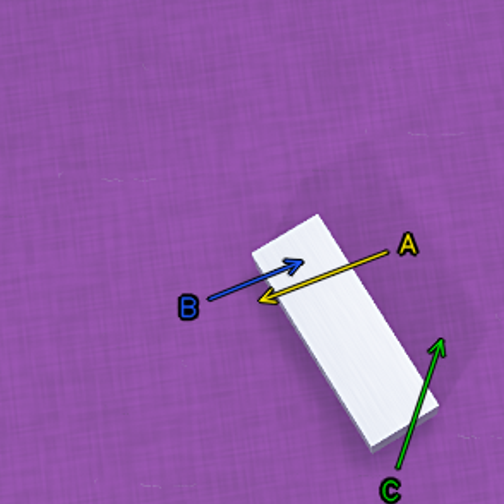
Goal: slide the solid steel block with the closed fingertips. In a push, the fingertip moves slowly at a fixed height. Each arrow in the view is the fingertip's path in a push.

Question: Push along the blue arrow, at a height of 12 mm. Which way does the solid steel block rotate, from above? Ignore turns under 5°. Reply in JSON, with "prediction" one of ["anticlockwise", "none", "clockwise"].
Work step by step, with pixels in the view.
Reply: The push goes from (209, 299) to (300, 262).
In the view, it goes mostly right.
The center of mass is at (345, 334).
The push's line passes above the center of mass.
Pushing right, above the center of mass, turns it clockwise.
Answer: {"prediction": "clockwise"}
